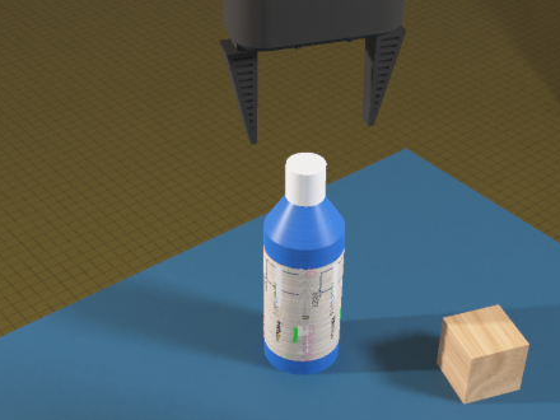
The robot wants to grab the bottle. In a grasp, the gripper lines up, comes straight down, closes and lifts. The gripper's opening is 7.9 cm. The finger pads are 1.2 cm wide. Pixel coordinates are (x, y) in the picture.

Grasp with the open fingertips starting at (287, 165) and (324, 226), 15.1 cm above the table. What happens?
It's held firmly, and lifts cleanly.
